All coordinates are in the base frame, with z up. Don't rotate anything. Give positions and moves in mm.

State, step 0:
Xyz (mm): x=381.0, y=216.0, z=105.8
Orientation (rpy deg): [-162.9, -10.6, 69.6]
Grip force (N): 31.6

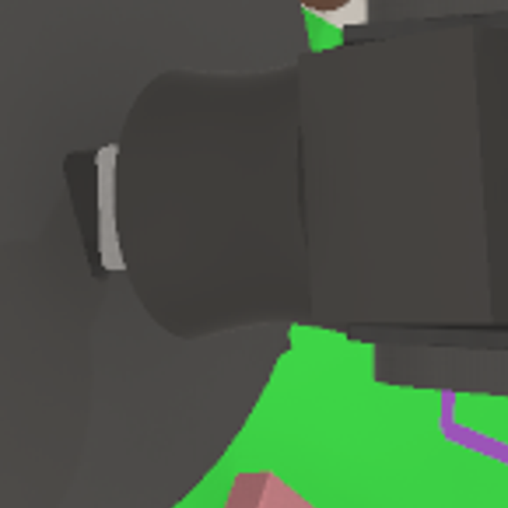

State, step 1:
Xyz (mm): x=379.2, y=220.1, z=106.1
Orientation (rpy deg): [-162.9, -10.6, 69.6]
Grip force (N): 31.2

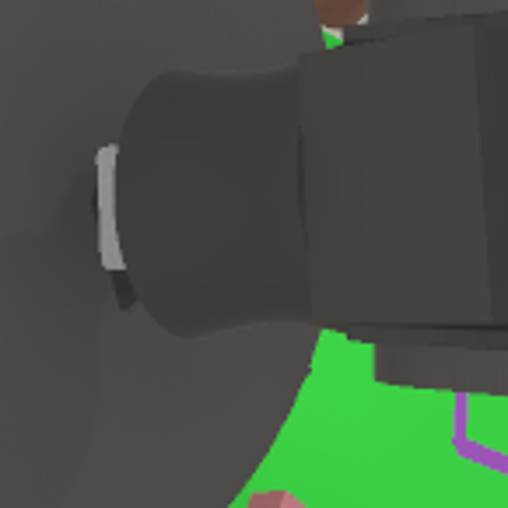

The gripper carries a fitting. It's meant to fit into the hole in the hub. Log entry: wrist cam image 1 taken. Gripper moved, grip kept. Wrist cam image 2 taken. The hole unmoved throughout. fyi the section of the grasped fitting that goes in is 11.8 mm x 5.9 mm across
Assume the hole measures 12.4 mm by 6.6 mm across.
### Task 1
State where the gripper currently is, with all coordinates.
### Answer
x=379.2, y=220.1, z=106.1

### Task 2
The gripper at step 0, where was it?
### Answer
x=381.0, y=216.0, z=105.8
